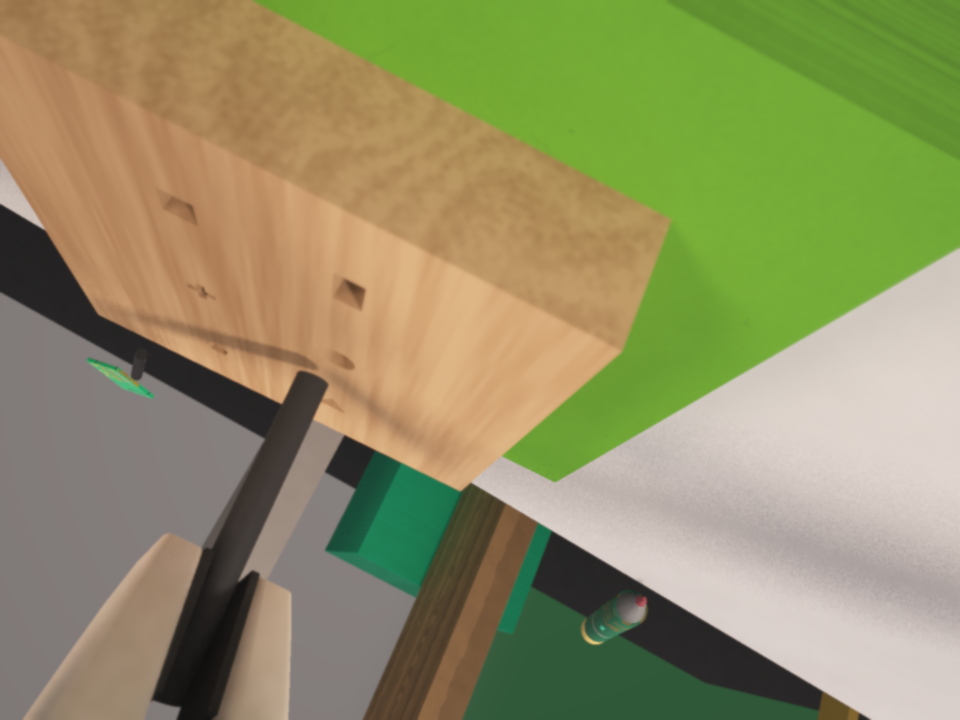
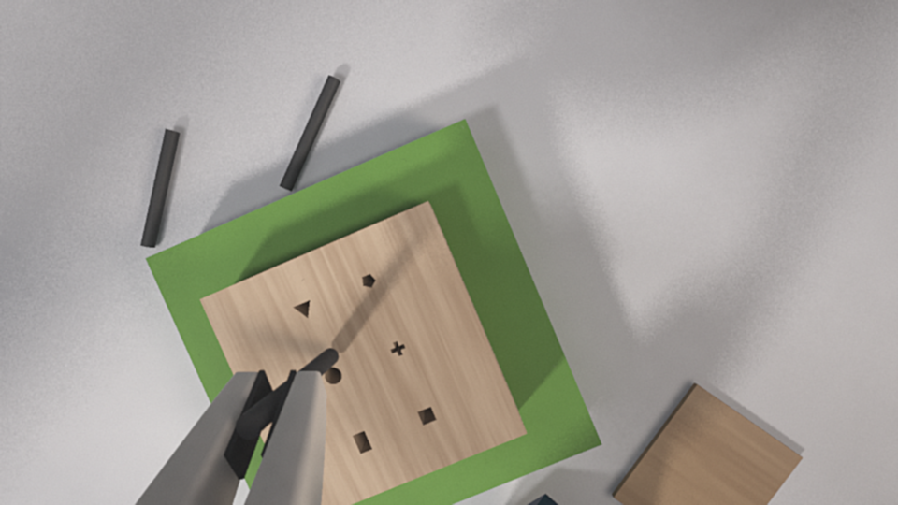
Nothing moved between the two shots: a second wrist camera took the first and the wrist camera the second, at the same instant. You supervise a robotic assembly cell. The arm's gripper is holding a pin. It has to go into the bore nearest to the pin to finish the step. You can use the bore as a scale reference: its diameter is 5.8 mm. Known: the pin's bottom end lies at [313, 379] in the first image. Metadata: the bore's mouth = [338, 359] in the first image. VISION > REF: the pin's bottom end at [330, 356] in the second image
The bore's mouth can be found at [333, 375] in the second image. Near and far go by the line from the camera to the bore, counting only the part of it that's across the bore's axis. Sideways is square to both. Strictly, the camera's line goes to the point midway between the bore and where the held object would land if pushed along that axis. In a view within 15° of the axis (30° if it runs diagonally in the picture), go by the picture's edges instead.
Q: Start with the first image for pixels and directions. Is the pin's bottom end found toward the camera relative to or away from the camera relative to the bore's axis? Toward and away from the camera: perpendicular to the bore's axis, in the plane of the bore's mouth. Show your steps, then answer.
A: The first image: tip at [313, 379], bore at [338, 359]
The second image: tip at [330, 356], bore at [333, 375]
Let g be the gap along the axis, d the offset away from the first image's camera, and s the offset to the right in the first image
s ≈ -1.9 mm
In the first image it looks 4.6 mm out along the axis: 0.95 g + 0.33 d = 4.6
In the second image it looks -4.6 mm across the axis (right is positive): -0.82 d - 0.57 s = -4.6
Solving: g = 2.4 mm, d = 6.9 mm
Final answer: Away
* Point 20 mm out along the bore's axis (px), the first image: [272, 475]
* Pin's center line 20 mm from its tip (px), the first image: [257, 495]
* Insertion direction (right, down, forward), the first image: [0.39, -0.83, 0.41]
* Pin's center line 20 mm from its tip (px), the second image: [305, 378]
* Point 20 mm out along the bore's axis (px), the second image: [313, 399]
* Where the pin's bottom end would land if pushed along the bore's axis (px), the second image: [332, 354]
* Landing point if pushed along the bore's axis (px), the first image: [320, 365]
